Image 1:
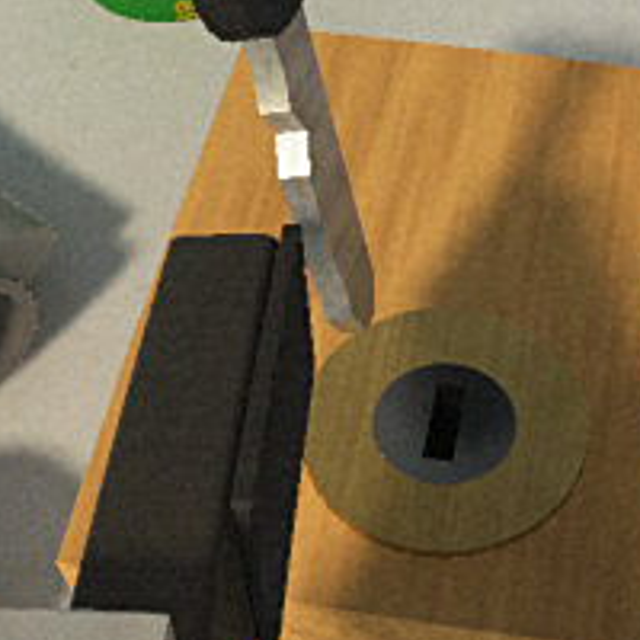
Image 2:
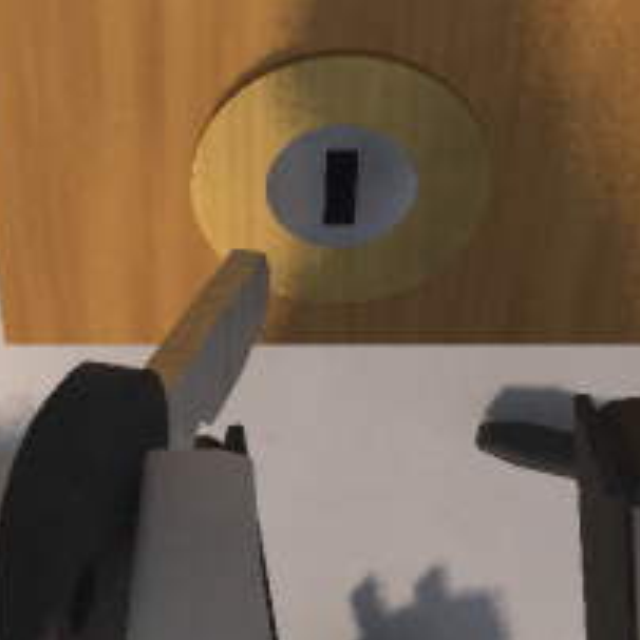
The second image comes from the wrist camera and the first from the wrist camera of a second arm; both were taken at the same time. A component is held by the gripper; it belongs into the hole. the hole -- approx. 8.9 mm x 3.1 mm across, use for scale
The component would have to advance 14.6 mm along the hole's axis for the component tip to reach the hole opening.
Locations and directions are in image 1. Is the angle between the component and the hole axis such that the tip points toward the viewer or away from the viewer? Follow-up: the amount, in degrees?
Toward, 19°
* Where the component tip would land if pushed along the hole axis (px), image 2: (255, 188)
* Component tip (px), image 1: (356, 324)
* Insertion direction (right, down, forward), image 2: [0.00, -0.58, 0.82]
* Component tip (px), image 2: (255, 283)
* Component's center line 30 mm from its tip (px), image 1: (272, 26)
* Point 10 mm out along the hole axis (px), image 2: (346, 251)
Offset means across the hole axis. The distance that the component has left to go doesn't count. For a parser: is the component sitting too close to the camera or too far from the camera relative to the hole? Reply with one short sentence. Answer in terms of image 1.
It is too far from the camera.
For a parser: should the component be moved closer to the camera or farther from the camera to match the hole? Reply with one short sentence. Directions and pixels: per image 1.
It should be moved closer to the camera.
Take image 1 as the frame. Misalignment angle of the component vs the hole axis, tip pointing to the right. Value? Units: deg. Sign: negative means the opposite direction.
10
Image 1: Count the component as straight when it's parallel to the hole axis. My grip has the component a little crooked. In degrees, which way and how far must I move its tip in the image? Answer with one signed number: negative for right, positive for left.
10°
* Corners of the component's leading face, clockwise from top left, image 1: (346, 317), (373, 315), (367, 332), (339, 333)
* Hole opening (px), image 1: (444, 422)
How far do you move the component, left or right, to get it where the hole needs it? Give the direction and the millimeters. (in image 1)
8 mm right
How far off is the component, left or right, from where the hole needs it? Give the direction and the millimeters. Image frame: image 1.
8 mm left
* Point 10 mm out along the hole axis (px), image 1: (444, 364)
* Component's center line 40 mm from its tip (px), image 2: (88, 535)
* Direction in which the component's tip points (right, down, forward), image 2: [0.25, -0.31, 0.92]
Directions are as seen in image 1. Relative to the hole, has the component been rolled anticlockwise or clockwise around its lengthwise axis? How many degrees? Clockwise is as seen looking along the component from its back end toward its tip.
0°
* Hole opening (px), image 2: (340, 188)
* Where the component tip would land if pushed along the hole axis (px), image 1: (364, 411)
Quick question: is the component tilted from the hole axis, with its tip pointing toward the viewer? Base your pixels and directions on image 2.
No
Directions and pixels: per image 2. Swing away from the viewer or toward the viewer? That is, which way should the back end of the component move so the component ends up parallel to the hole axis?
Away
